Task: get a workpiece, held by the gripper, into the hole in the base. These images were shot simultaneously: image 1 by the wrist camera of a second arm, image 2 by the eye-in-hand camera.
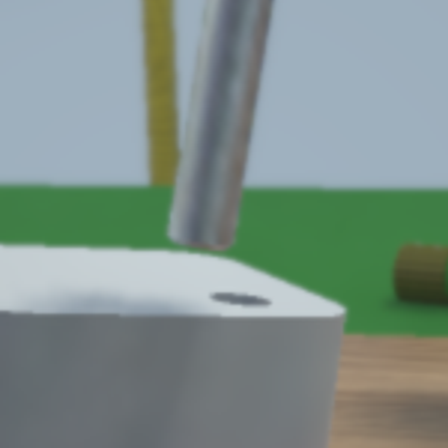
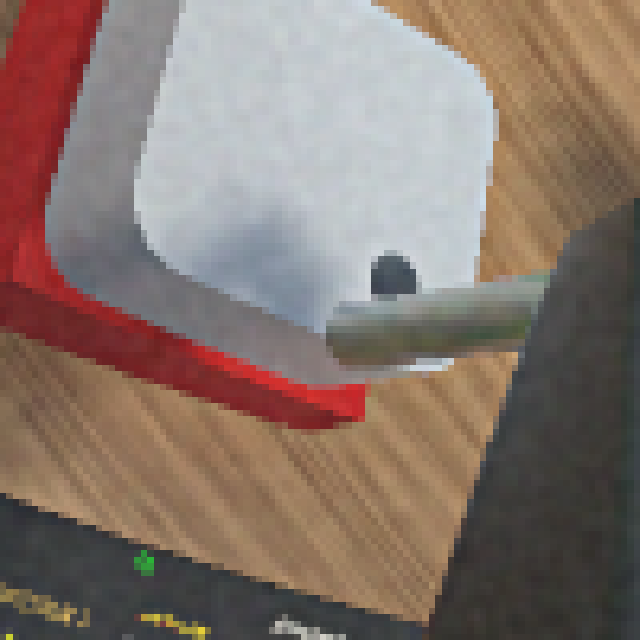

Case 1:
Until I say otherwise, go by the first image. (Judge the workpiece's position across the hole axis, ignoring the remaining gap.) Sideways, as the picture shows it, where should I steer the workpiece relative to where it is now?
Further right
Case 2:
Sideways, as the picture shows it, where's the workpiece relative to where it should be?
Too far left
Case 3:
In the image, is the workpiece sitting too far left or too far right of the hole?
Left
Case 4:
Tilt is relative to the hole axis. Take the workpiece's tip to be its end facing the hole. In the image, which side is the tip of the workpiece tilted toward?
Left
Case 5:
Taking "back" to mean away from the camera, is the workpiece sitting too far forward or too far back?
too far forward
